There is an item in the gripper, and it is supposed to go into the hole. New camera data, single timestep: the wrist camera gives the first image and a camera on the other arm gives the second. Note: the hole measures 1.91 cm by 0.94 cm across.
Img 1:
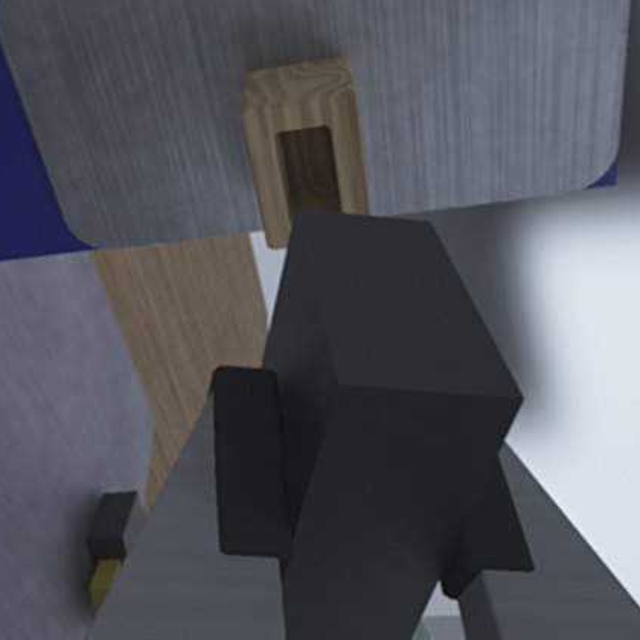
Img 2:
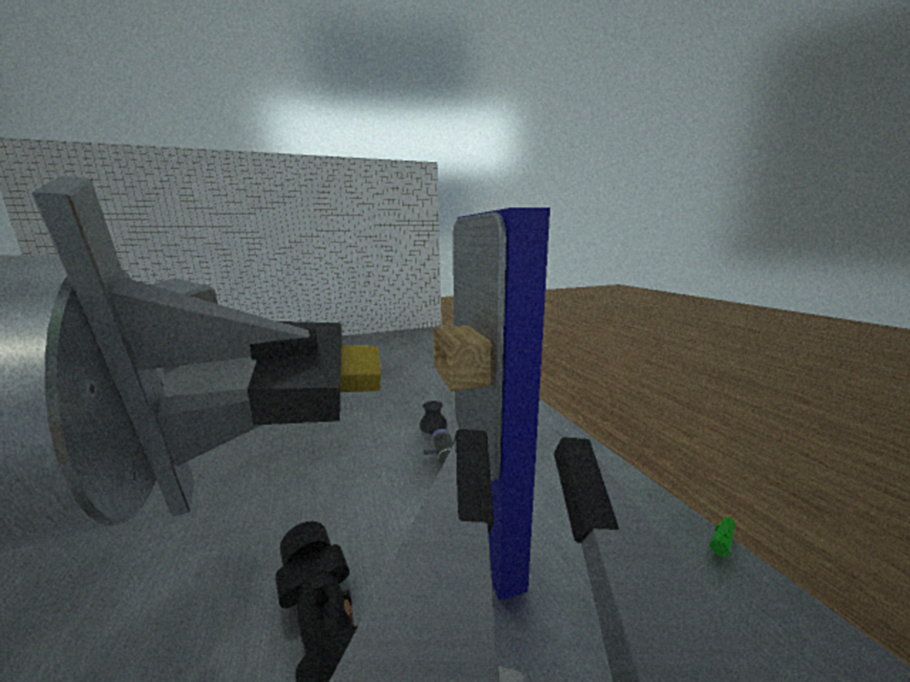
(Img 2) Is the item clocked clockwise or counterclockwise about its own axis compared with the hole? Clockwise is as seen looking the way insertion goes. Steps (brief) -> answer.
Across its tip, its midline runs from [378, 376] to [379, 359]
Matched to the hole, that would run from [378, 377] to [379, 357]
So it's rolled about 19° clockwise
So: clockwise
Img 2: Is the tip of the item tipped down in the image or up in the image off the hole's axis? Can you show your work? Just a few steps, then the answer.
Tip at [378, 367]
30 mm back along its center line: [295, 368]
If it were straight, that would be at [295, 376]
The difference has a component of 8.4 px up in the image
At about 2.73 px/mm, that's 8.4 / 2.73 = 3.1 mm
Its rear end leans asin(3.1 / 30) = 6° that way, so its tip points down in the image
So: down
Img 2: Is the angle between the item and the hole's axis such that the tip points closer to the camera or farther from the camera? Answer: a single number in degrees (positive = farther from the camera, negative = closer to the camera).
+2
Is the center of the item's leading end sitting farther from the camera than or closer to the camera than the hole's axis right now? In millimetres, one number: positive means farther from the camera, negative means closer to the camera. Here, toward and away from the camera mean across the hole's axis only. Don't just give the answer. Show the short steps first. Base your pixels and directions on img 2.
Img 2: tip at [378, 367], hole at [441, 357]
Img 1: tip at [310, 279], hole at [309, 178]
Let g be the gap along the axis, d the offset away from img 2's camera, and s the offset downward in img 2
s ≈ 1.4 mm
In img 2 it looks 24.5 mm out along the axis: 0.98 g + 0.22 d = 24.5
In img 1 it looks 14.3 mm out along the axis: 0.51 g - 0.79 d + 0.35 s = 14.3
Solving: g = 25.3 mm, d = -1.2 mm
So: -1.2
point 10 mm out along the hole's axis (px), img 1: [311, 210]
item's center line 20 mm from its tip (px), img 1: [335, 382]
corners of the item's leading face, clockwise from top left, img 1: [292, 224], [353, 230], [326, 329], [270, 324]
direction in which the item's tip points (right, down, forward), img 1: [-0.02, -0.50, 0.87]
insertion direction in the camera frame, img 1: [0.08, -0.52, 0.85]
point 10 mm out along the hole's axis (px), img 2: [417, 360]
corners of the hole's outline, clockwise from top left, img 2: [435, 340], [446, 353], [447, 376], [436, 361]
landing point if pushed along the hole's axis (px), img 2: [442, 361]
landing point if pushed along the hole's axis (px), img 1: [305, 186]
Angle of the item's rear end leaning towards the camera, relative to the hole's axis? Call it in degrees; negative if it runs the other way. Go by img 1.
+1
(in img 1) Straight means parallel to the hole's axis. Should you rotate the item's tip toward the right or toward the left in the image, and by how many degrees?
Toward the right, 6°
